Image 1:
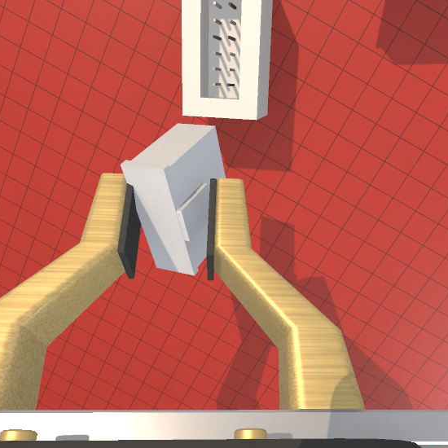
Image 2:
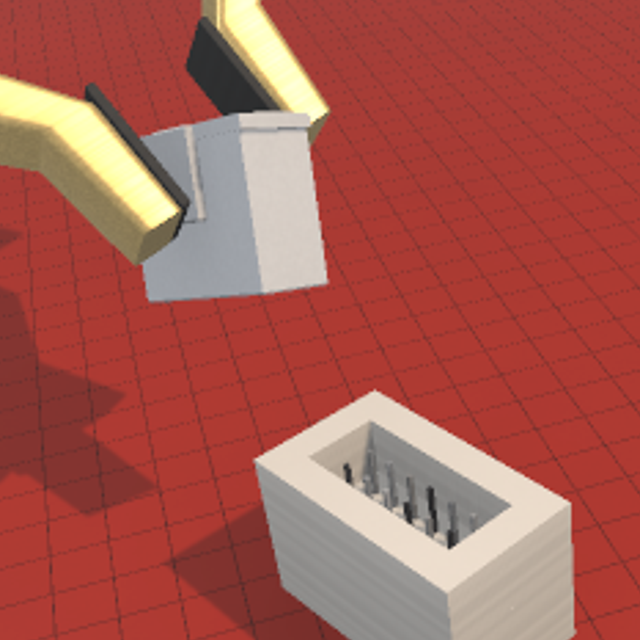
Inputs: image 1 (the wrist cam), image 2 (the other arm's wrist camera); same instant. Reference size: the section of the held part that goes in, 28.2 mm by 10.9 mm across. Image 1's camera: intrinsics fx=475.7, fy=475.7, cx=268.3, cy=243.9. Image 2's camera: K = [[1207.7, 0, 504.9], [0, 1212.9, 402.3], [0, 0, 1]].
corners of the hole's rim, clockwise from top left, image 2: (308, 457), (370, 420), (512, 505), (448, 550)
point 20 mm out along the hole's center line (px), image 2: (390, 354)
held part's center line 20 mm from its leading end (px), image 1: (167, 215)
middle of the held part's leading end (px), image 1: (208, 173)
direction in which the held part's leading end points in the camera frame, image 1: [0.40, -0.60, 0.70]
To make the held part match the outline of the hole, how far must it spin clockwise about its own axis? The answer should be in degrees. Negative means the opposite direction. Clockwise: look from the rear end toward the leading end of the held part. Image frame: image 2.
4.6
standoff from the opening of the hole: 16.9 mm
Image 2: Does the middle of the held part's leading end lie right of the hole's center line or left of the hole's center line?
left
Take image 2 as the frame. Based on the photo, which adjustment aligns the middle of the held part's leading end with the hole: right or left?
right
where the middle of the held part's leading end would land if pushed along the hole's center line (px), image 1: (221, 163)
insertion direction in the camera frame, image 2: [0.06, 0.81, 0.58]
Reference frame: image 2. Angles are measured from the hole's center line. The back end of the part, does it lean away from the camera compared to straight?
Yes
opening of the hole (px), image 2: (406, 480)
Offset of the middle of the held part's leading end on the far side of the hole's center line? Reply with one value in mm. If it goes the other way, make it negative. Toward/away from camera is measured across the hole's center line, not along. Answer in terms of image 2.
27.2
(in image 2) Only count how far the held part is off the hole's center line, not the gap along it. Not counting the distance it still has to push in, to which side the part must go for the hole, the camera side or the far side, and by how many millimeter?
To the camera side, 27.2 mm.
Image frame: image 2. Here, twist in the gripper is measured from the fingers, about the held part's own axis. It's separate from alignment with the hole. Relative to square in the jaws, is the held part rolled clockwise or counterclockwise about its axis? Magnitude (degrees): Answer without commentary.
counterclockwise, 13.1°
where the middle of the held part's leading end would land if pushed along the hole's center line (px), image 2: (256, 392)
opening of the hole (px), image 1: (220, 44)
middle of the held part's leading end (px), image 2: (235, 294)
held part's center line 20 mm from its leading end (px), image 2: (213, 150)
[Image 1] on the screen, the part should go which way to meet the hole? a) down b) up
b
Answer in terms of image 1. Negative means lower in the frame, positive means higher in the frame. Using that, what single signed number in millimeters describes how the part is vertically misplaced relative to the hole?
-33.0 mm
